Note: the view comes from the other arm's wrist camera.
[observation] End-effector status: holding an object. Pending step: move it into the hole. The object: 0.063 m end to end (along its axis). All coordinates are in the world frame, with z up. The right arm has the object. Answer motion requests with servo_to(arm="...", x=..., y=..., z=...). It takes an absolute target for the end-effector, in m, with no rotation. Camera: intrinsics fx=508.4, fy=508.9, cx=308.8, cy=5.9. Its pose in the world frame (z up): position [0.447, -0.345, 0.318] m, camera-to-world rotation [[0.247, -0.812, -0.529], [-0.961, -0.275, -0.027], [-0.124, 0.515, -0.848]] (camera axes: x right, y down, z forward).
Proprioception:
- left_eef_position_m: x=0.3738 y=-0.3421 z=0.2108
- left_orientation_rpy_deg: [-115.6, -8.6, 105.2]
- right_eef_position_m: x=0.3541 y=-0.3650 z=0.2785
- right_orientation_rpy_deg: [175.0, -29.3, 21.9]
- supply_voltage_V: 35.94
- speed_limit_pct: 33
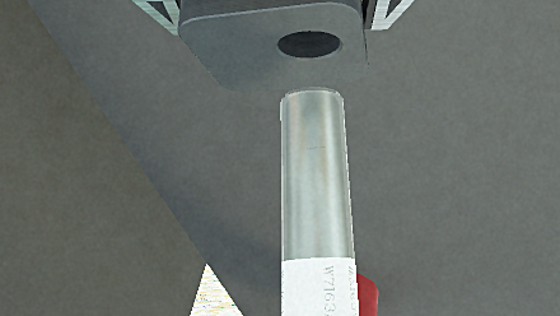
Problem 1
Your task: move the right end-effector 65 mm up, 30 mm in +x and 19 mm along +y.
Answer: servo_to(arm="right", x=0.3841, y=-0.3460, z=0.3435)
